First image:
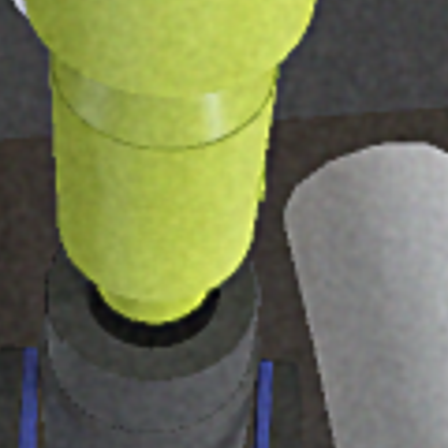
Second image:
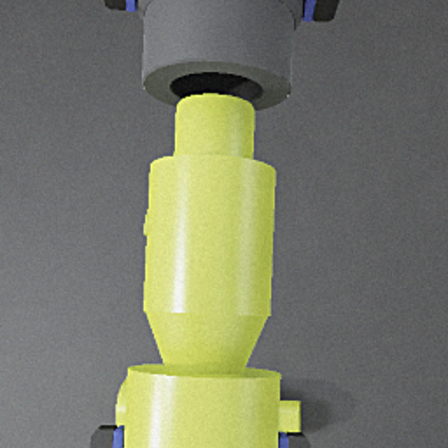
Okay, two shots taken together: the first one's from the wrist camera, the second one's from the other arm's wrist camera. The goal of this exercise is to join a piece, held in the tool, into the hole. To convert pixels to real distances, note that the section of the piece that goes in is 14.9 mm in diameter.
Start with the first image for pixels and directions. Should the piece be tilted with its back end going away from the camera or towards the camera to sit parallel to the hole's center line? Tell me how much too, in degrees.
0°
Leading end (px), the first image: (153, 276)
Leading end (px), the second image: (215, 107)
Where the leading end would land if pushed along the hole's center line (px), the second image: (216, 90)
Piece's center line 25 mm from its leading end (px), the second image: (210, 238)
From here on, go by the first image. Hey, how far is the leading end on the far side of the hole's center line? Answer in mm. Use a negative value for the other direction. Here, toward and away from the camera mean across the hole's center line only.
0.0
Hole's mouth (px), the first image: (152, 290)
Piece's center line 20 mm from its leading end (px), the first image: (158, 178)
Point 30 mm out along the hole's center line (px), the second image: (209, 247)
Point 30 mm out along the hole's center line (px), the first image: (160, 140)
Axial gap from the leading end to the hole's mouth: 3.3 mm
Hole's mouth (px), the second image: (216, 90)
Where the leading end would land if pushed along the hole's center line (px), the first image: (152, 290)
